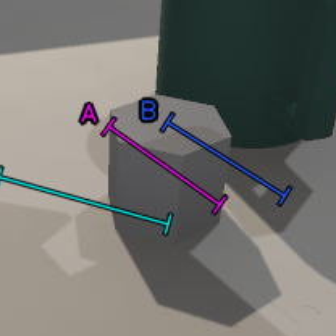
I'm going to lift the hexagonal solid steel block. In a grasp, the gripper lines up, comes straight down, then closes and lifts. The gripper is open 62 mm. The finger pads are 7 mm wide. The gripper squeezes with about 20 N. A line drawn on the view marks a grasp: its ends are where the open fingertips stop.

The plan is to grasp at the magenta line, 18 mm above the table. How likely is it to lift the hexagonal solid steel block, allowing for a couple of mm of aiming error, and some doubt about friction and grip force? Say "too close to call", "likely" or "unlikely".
likely
